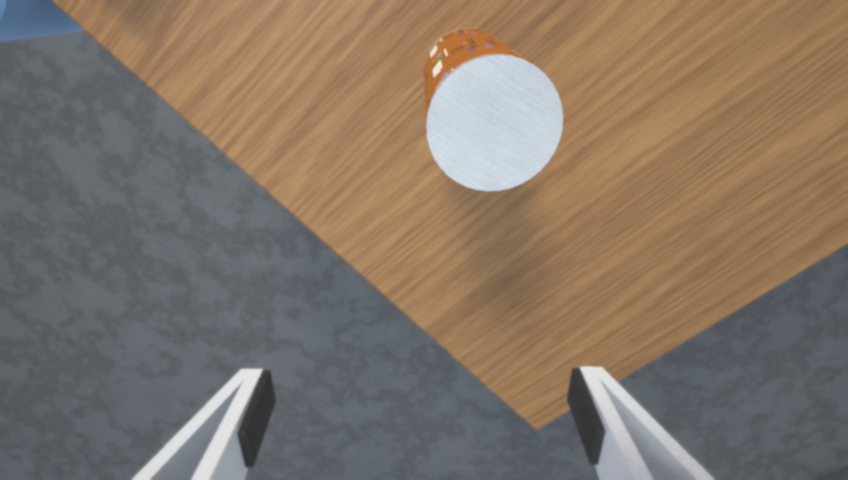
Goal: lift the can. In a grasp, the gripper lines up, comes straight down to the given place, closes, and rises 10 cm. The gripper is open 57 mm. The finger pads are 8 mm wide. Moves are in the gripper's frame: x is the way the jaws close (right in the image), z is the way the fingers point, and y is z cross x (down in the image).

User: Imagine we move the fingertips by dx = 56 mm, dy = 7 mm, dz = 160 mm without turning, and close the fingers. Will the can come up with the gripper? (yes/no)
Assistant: no

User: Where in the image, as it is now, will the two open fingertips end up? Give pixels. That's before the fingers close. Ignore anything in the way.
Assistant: (476, 159) and (593, 158)

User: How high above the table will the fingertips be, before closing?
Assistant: 93 mm

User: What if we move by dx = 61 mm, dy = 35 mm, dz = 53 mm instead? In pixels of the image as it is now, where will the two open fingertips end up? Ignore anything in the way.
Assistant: (523, 349) and (700, 348)

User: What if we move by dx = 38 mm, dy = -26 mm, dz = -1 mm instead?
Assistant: (474, 270) and (812, 269)

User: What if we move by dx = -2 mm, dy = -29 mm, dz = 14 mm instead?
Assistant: (263, 217) and (560, 215)

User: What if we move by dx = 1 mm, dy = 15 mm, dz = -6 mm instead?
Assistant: (280, 463) and (570, 461)

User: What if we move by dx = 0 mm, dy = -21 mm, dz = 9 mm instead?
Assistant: (270, 269) and (570, 268)

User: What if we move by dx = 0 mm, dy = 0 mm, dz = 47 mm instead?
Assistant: (318, 263) and (523, 262)

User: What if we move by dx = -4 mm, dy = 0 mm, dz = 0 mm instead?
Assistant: (253, 385) and (548, 383)

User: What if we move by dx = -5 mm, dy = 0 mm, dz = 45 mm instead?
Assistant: (296, 267) and (505, 266)
